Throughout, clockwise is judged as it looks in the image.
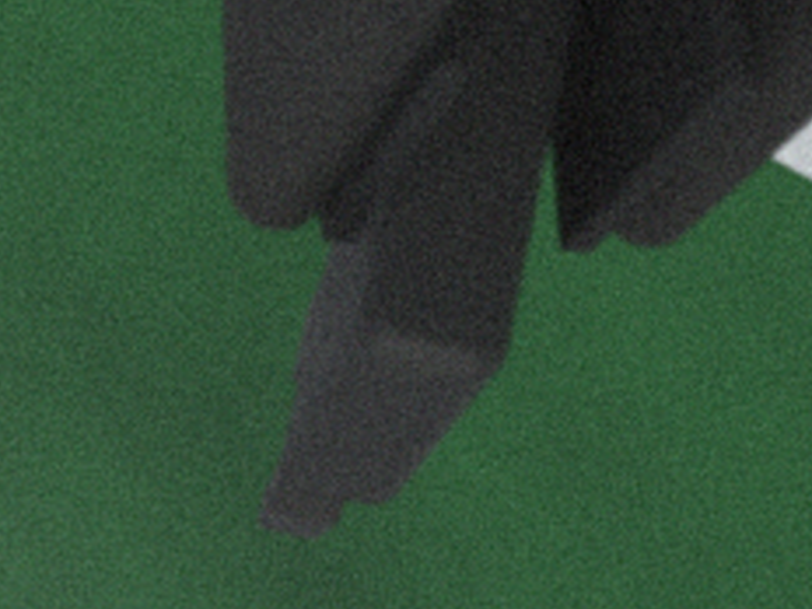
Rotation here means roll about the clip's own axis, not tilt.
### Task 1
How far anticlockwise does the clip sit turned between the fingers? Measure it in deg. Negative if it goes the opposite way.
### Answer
-14
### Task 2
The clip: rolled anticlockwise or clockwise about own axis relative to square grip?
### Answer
Clockwise
